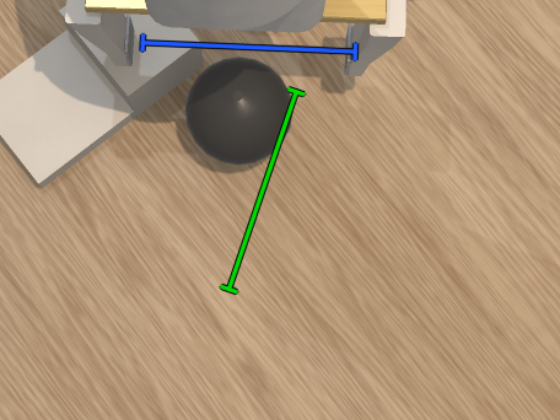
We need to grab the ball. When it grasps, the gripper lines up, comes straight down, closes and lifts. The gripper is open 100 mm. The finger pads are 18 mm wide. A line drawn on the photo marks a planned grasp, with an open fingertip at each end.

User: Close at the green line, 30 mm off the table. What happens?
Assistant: A finger hits the ball on the way in.
